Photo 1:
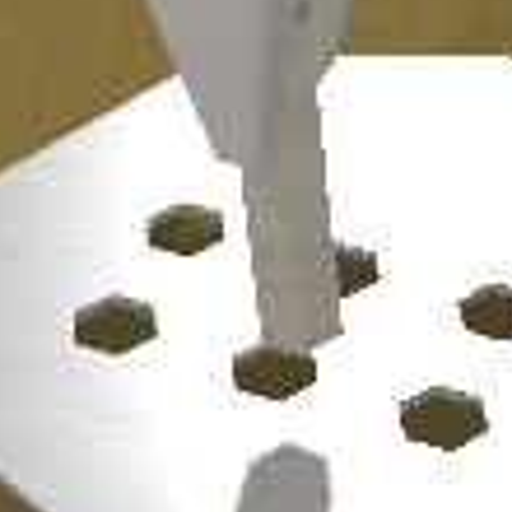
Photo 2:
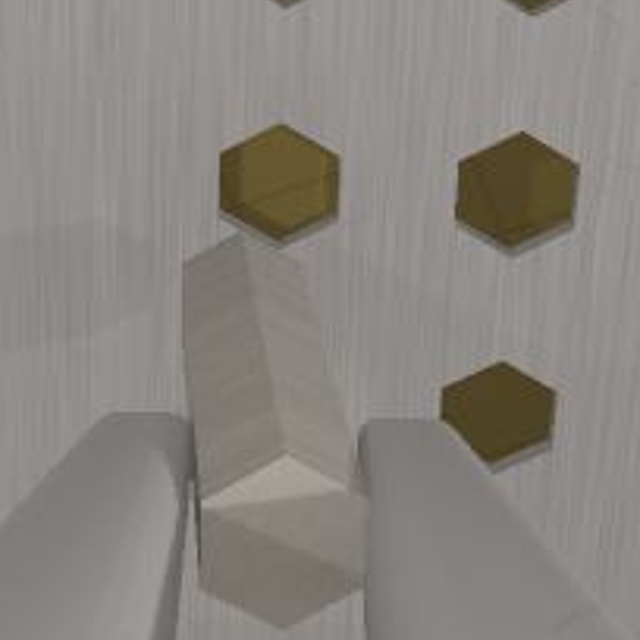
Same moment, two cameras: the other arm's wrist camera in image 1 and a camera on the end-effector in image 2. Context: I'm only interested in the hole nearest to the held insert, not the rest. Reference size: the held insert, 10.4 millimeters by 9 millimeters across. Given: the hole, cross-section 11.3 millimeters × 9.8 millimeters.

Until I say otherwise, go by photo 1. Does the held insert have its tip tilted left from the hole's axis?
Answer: No
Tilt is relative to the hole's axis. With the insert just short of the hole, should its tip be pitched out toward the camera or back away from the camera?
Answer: Back away from the camera
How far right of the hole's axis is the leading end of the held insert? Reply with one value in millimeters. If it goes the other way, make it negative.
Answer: 3.1
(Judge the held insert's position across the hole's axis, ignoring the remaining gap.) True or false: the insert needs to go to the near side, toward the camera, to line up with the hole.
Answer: False
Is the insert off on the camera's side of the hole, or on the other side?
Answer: the camera's side
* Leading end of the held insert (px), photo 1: (300, 328)
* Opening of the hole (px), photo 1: (274, 369)
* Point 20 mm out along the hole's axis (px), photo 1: (268, 236)
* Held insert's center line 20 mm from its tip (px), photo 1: (282, 173)
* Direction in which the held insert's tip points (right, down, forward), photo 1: [0.10, 0.85, 0.51]
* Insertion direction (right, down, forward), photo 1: [0.03, 0.78, 0.62]
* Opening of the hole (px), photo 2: (278, 187)
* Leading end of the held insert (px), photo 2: (240, 295)
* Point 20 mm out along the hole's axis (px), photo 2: (276, 298)
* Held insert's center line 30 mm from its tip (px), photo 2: (271, 468)
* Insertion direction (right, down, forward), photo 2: [0.02, -0.34, 0.94]
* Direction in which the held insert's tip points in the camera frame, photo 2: [-0.08, -0.23, 0.97]
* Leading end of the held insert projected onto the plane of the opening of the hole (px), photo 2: (244, 239)
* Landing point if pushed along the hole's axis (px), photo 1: (302, 395)
